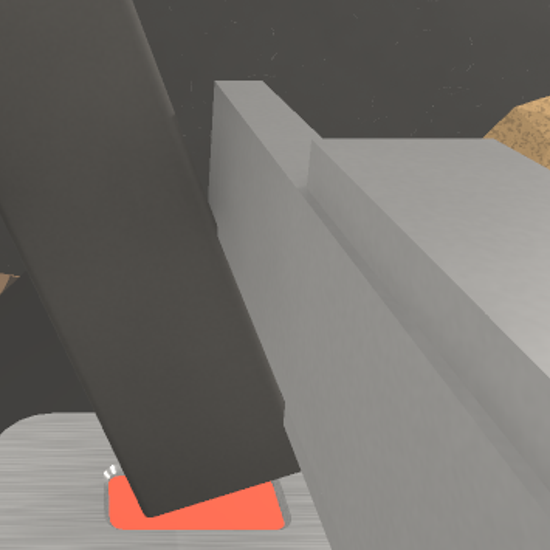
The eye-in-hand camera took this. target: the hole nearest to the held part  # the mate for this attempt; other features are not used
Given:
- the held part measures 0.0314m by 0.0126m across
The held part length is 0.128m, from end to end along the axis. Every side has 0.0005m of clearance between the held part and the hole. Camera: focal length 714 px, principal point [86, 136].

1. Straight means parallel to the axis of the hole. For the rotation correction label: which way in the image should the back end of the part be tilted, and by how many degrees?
Right, 22°
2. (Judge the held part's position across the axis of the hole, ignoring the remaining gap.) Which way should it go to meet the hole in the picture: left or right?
Left
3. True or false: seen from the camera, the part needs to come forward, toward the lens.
True
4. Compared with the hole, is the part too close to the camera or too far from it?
Too far
